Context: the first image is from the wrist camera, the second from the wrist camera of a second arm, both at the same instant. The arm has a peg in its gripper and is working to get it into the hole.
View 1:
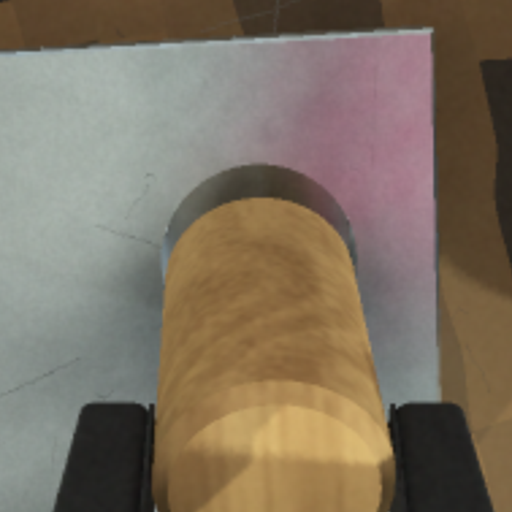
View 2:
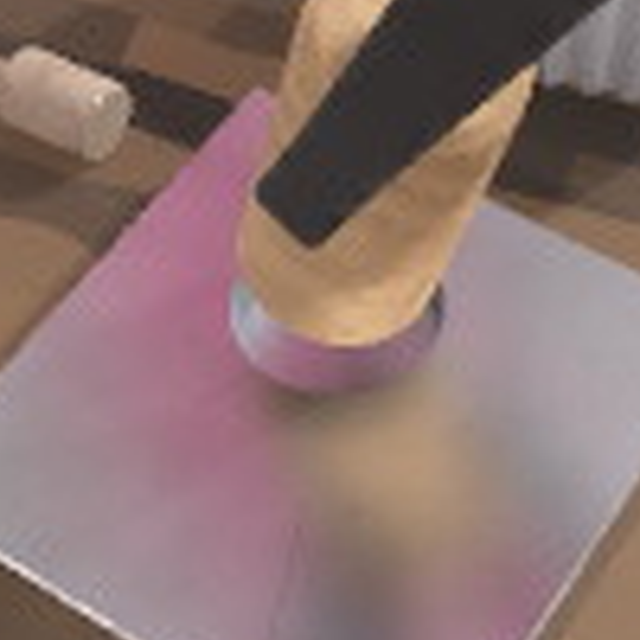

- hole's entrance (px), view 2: (337, 304)
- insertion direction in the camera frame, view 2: [0.04, 0.57, 0.82]
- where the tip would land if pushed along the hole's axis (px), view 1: (258, 262)
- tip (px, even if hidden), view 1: (259, 278)
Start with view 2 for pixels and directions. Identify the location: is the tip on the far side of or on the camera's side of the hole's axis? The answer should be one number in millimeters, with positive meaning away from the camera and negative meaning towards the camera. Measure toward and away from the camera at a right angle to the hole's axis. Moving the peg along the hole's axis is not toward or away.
-0.2
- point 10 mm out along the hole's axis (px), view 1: (259, 275)
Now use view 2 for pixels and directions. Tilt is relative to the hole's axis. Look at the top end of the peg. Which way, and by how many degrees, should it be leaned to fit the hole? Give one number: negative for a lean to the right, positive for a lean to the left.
+12°
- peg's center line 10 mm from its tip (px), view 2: (348, 226)
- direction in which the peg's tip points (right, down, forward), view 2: [-0.18, 0.45, 0.88]
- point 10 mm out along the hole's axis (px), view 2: (335, 264)
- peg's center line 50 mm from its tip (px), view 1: (273, 472)
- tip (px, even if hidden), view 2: (335, 260)
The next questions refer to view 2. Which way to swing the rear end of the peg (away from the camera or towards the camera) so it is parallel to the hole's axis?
away
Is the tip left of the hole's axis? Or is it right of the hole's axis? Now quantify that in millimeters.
right, 0.1 mm
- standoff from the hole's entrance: 11.1 mm
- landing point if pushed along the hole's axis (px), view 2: (337, 304)
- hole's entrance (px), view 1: (259, 261)
